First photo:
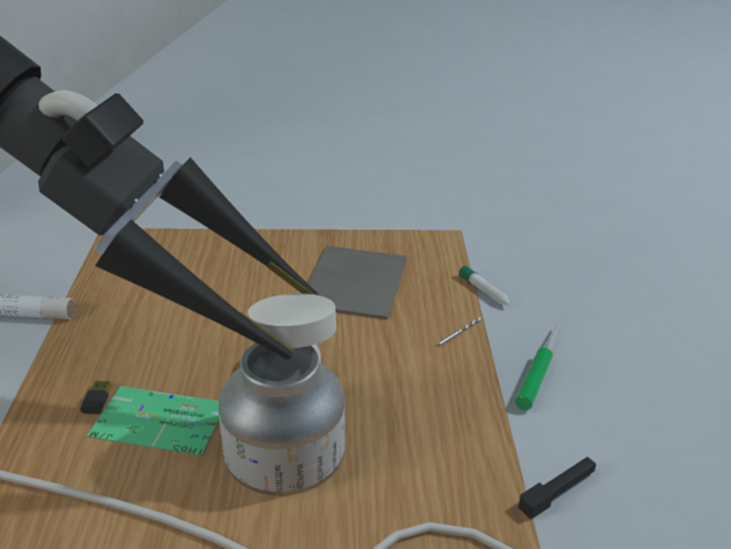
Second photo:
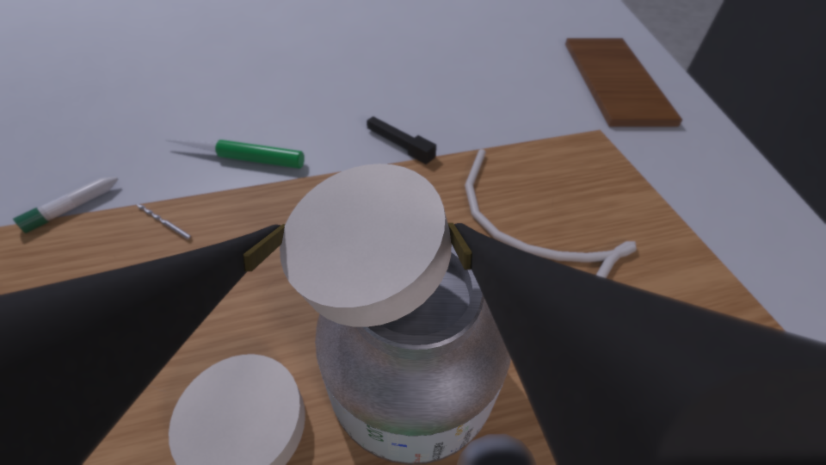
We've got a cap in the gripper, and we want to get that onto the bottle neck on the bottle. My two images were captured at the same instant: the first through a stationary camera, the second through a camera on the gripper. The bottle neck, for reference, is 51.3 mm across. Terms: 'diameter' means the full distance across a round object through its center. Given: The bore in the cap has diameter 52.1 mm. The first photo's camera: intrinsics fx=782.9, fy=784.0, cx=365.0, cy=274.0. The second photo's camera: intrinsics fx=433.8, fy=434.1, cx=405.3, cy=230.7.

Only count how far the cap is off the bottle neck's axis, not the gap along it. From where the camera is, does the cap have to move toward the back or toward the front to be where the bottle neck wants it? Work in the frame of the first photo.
front

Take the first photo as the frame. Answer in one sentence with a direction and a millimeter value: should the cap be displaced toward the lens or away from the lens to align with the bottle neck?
It should be displaced 13.0 mm toward the lens.

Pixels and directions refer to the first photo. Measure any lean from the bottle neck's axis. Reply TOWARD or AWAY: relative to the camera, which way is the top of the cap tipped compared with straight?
AWAY

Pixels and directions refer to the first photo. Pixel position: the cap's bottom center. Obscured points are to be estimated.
(293, 330)

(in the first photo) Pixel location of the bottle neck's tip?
(279, 359)

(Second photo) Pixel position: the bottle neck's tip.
(415, 284)

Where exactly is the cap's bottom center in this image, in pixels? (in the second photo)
(373, 252)

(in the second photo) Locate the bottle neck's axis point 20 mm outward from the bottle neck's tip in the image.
(417, 250)

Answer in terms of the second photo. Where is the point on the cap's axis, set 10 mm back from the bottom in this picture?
(364, 236)

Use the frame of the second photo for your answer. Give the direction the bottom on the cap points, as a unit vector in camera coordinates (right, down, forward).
[0.22, 0.56, 0.80]

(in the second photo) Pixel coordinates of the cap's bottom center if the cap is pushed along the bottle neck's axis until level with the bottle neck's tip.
(374, 273)

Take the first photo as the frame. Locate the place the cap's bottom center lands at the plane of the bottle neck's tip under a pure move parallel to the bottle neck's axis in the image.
(293, 346)
